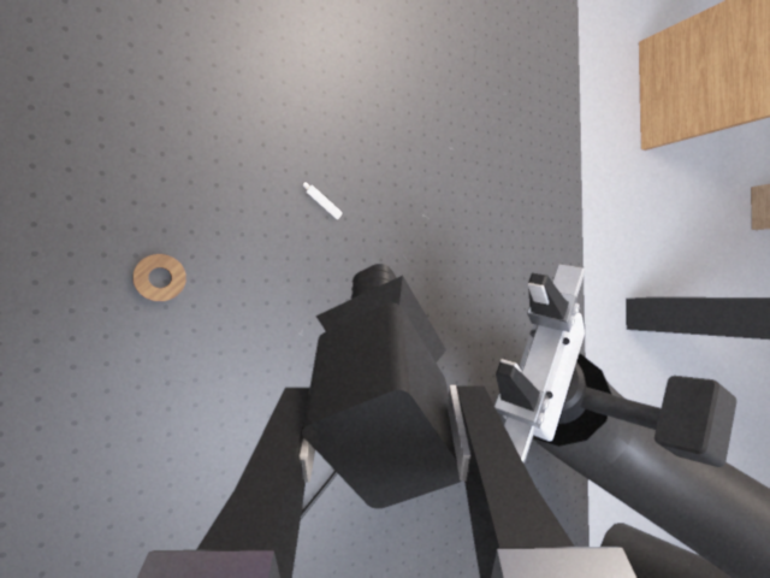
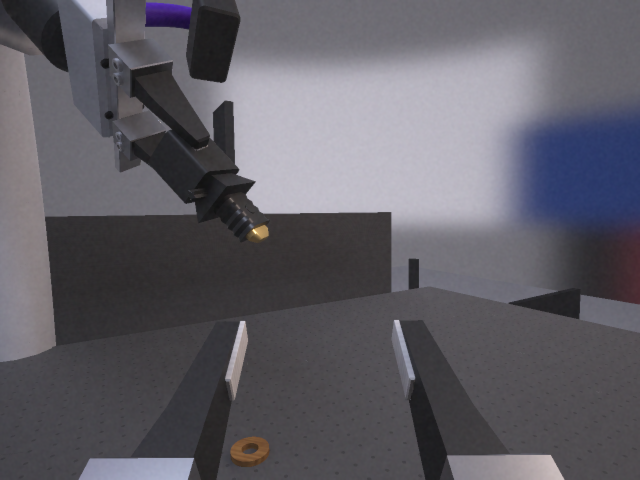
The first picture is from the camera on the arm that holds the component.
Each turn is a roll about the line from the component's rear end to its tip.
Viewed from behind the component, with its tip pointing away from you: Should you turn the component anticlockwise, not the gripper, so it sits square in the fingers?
No
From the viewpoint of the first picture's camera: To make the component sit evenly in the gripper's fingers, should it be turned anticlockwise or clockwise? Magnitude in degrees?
28° clockwise
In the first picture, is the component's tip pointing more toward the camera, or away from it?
Away
